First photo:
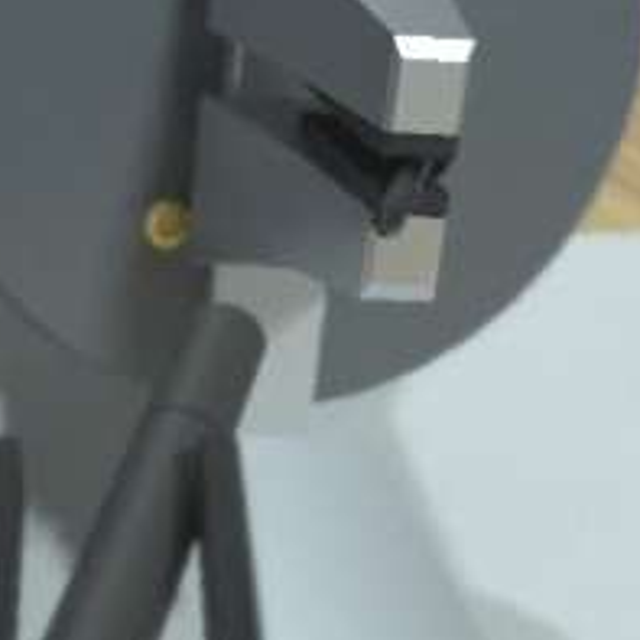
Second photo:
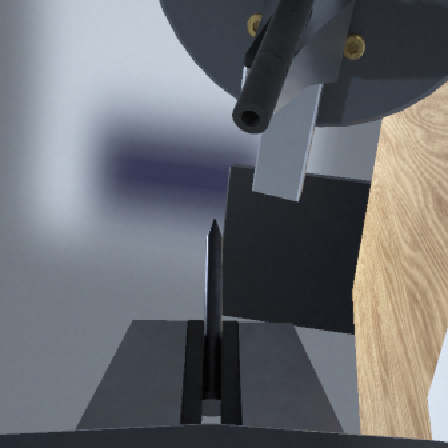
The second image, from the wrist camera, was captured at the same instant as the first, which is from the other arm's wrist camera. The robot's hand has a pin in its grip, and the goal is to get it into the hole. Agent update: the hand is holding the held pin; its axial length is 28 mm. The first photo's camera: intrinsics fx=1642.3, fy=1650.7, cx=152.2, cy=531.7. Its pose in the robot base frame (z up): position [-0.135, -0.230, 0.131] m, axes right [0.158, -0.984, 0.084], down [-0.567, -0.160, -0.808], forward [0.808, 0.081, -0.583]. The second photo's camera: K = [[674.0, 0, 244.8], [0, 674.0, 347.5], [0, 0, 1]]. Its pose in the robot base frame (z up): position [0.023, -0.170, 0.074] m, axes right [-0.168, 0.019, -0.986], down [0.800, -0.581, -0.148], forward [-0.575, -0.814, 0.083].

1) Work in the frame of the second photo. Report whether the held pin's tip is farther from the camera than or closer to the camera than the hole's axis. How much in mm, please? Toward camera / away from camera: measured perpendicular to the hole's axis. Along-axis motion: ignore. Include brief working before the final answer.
The second photo: leading end at (214, 219), hole at (250, 118)
The first photo: leading end at (381, 234), hole at (222, 340)
Let g be the gap along the axis, d the offset away from the second photo's camera, and s the offset to the right in the second photo
s ≈ 0.4 mm
In the second photo it looks 13.6 mm out along the axis: 0.68 g + 0.73 d = 13.6
In the first photo it looks 6.6 mm across the axis (right is positive): 0.87 d + 0.49 s = 6.6
Solving: g = 12.1 mm, d = 7.4 mm
So: farther, 7.4 mm

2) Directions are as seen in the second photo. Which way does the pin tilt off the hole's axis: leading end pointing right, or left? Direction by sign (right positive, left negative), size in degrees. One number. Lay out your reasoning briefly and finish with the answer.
Leading end at (214, 219)
20 mm back along its center line: (212, 350)
If it were straight, that would be at (166, 343)
The difference has a component of 45.0 px right
At about 8.45 px/mm, that's 45.0 / 8.45 = 5.3 mm
Its tail end leans asin(5.3 / 20) = 15° that way, so its leading end points left
So: -15
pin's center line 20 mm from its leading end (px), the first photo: (413, 168)
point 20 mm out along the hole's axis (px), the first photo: (289, 176)
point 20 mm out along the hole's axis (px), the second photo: (206, 231)
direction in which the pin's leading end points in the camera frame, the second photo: [-0.01, -0.87, 0.50]
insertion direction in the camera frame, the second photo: [0.26, -0.83, 0.49]
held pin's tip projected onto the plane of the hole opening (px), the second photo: (239, 157)
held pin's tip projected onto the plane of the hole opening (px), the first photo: (349, 340)
